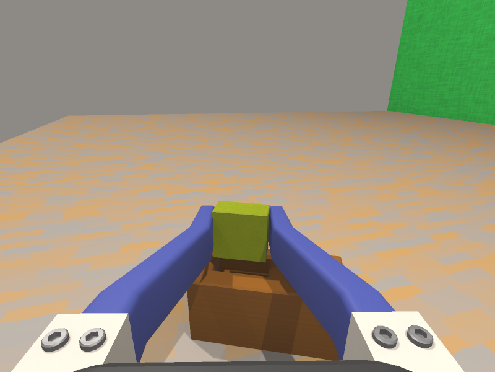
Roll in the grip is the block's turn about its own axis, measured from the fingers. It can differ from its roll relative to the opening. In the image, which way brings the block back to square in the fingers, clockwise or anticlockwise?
anticlockwise
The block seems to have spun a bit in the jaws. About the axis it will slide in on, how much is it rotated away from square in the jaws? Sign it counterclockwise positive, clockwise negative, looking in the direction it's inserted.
-10°
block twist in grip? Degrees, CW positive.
+10°
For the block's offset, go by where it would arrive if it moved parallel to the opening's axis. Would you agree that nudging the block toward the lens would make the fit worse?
No
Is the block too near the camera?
No
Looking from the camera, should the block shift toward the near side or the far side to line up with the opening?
Near side
